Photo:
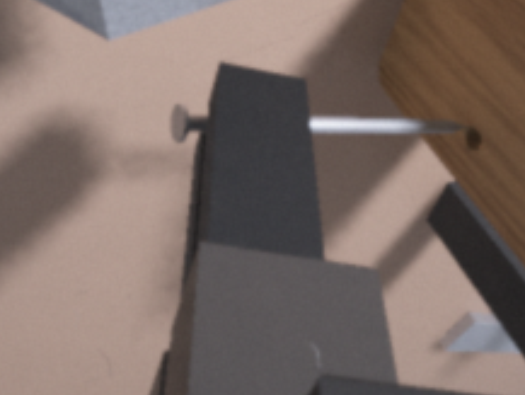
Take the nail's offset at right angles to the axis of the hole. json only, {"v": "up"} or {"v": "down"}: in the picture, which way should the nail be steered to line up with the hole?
{"v": "down"}
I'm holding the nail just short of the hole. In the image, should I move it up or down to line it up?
down
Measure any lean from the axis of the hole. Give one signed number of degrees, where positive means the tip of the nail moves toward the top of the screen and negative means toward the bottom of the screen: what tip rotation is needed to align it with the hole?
4.2
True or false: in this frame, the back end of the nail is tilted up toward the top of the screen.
True
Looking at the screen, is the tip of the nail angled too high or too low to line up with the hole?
Too low
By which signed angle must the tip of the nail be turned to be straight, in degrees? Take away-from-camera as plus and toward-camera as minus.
-5.0°
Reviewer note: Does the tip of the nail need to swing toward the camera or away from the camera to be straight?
The tip needs to swing 5.0° toward the camera.
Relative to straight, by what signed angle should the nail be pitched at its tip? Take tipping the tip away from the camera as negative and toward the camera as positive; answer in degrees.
+5.0°
